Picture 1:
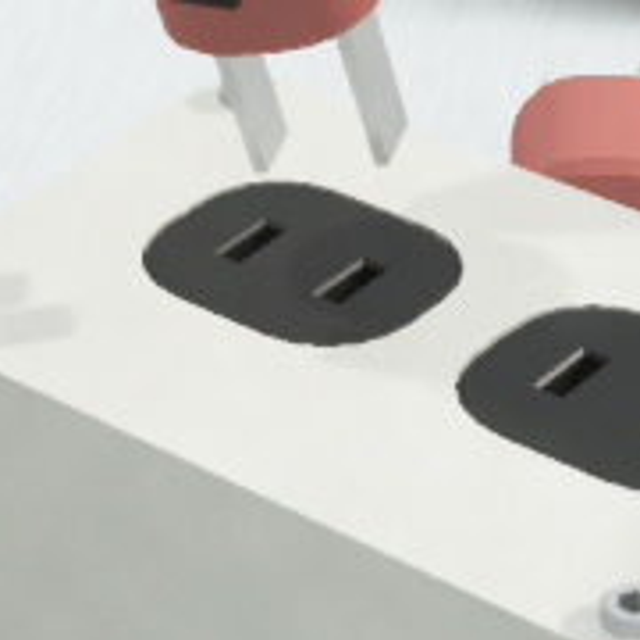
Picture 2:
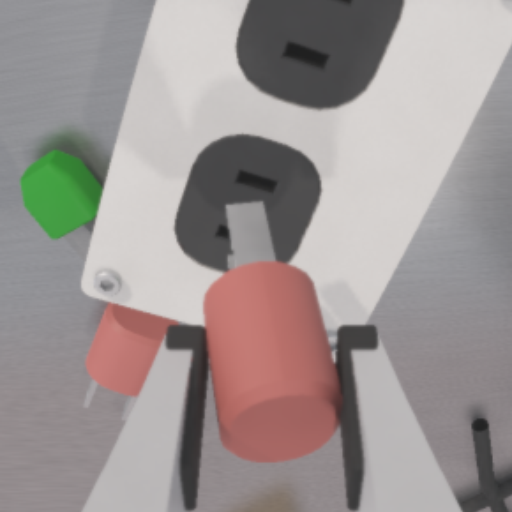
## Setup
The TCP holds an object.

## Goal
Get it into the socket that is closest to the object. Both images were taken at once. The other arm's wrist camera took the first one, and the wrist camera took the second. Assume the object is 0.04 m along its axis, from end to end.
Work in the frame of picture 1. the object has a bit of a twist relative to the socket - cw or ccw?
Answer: ccw
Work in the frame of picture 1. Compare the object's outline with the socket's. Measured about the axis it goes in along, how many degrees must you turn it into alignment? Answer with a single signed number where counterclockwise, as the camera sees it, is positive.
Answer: -19 degrees
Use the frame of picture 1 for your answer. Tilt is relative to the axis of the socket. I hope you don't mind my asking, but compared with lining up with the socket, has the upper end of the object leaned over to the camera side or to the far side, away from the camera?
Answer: Camera side
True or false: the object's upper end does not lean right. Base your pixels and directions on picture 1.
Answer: true
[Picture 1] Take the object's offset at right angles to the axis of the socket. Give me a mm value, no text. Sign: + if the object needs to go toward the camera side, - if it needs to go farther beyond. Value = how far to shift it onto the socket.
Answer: -1
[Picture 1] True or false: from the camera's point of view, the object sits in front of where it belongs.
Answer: True
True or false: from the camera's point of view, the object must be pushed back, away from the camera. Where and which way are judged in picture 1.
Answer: True
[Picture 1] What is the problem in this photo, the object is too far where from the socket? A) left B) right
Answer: B
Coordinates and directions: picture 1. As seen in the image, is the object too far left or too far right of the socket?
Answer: Too far right
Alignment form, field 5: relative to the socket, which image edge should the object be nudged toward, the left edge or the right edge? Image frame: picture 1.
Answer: Left edge
